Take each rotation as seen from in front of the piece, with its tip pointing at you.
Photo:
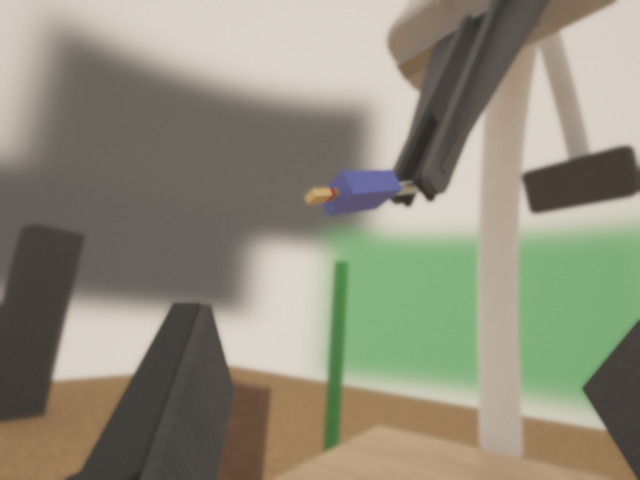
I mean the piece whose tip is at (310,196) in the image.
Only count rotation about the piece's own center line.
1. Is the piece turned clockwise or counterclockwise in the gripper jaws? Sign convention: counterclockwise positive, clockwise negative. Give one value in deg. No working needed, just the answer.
18
